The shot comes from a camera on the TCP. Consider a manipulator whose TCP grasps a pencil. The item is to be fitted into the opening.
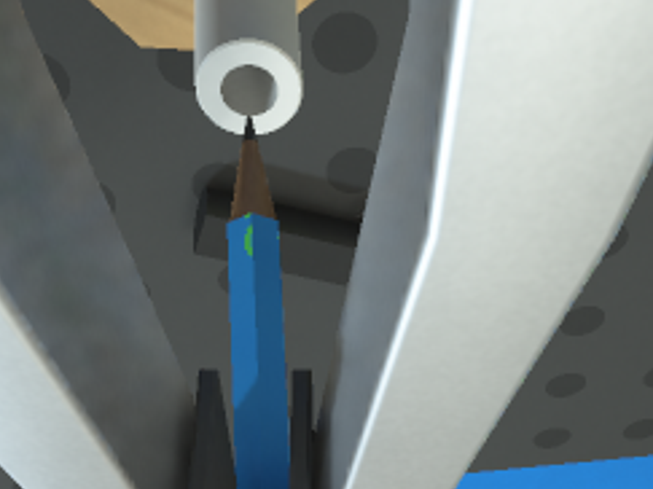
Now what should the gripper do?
Swing the pencil's rear end 10° to the near side, pivoting on its leading end. Shift the pencil 1 mm to the far side. Then slide it straight in.
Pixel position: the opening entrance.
(249,91)
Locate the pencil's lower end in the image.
(249,118)
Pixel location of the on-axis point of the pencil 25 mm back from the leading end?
(254,258)
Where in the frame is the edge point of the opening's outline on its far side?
(250,116)
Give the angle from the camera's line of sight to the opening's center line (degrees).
38
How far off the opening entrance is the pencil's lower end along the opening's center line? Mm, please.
8 mm
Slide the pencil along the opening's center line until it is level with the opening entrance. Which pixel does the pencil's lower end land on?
(247,84)
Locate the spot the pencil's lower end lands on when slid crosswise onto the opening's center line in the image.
(250,124)
